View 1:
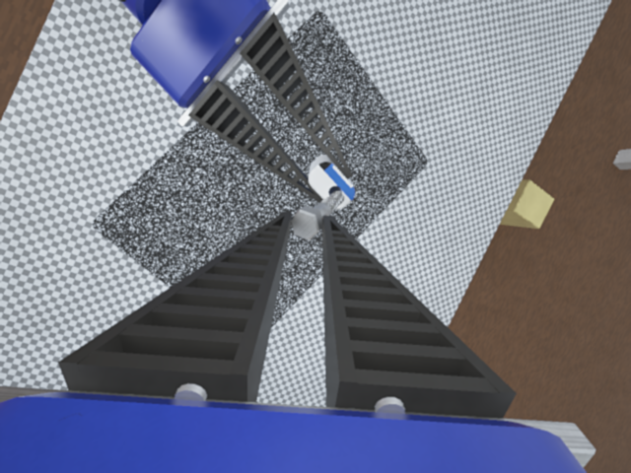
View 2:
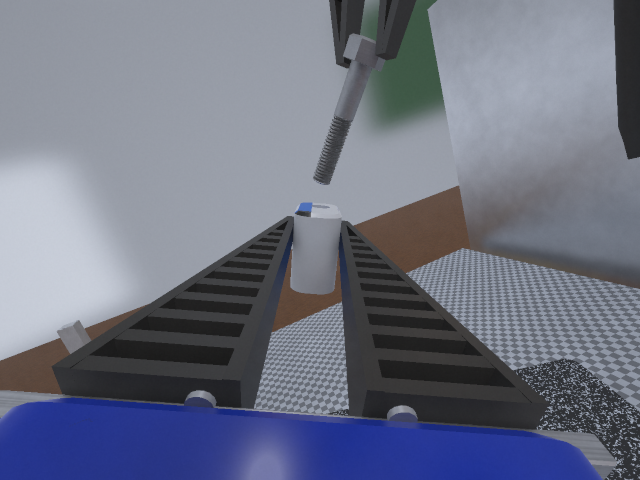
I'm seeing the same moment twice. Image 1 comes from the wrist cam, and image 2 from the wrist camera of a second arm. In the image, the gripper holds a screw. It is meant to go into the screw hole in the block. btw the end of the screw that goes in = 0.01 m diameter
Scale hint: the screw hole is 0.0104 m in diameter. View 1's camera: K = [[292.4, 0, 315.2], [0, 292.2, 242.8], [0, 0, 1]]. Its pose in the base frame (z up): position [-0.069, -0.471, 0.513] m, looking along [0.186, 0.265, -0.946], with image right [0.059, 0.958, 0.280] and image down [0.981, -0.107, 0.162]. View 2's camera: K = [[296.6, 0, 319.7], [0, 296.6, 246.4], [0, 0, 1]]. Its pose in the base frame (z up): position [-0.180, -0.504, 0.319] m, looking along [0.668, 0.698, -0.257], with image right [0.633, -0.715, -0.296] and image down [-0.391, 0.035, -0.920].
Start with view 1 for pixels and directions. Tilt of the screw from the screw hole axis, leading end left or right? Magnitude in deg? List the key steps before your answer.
Leading end at (338, 197)
50 mm back along its center line: (313, 217)
If it were straight, that would be at (344, 221)
The difference has a component of 29.0 px left
At about 1.74 px/mm, that's 29.0 / 1.74 = 16.7 mm
Its tail end leans asin(16.7 / 50) = 20° that way, so its leading end points right
=> Right, 20°

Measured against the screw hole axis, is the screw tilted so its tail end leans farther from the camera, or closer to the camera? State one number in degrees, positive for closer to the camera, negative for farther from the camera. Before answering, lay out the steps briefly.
Leading end at (338, 197)
50 mm back along its center line: (313, 217)
If it were straight, that would be at (344, 221)
The difference has a component of 8.9 px closer to the camera
At about 1.63 px/mm, that's 8.9 / 1.63 = 5.5 mm
Its tail end leans asin(5.5 / 50) = 6° that way, so its leading end points farther from the camera
=> 6
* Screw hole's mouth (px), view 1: (335, 192)
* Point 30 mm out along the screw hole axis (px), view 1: (337, 203)
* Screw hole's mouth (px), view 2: (320, 206)
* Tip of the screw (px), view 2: (321, 181)
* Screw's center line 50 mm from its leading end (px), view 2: (357, 78)
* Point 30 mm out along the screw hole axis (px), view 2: (325, 148)
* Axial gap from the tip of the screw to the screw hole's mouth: 13.3 mm
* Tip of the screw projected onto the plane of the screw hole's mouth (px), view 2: (319, 206)
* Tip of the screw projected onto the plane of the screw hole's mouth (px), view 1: (337, 192)
